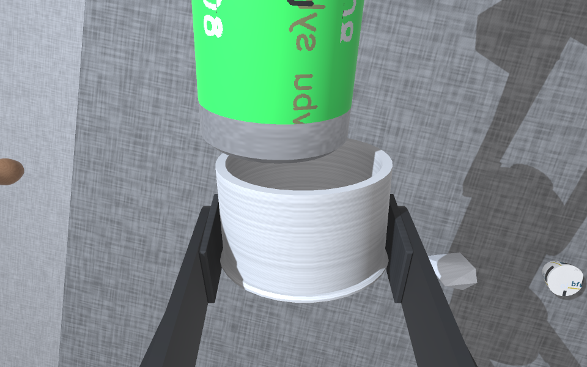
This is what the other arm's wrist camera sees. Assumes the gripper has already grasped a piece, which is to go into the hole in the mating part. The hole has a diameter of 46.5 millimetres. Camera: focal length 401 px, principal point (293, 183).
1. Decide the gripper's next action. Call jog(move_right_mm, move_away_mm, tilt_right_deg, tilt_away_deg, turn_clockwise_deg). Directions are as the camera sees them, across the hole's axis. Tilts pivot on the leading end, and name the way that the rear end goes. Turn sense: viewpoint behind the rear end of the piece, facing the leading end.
jog(8.7, -8.8, -3, 5, 0)

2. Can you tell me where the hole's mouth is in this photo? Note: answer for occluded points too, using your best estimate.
(303, 158)

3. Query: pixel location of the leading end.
(274, 135)

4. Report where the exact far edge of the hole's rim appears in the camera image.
(300, 136)

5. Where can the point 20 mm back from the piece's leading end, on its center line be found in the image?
(276, 70)

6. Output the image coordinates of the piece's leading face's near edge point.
(272, 163)

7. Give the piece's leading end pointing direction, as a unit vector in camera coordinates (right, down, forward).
[-0.05, 0.88, 0.47]

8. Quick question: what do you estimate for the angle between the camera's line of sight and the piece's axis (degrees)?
68

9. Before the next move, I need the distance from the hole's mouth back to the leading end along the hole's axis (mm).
5

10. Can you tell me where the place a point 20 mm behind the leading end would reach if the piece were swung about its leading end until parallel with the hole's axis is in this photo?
(272, 69)

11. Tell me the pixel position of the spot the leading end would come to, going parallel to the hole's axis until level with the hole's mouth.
(275, 149)
